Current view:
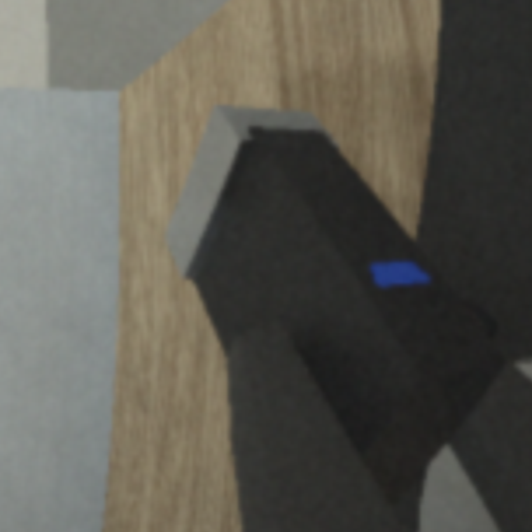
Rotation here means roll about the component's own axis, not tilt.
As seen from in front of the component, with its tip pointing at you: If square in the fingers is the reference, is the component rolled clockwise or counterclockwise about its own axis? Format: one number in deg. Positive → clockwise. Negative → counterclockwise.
-8

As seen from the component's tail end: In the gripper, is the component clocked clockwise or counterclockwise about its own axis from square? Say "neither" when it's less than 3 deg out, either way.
Clockwise

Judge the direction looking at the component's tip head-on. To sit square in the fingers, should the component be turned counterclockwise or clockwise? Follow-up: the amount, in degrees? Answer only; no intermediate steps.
Clockwise, 8 deg

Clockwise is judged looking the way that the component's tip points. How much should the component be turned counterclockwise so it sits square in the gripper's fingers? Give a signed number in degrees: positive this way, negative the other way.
8
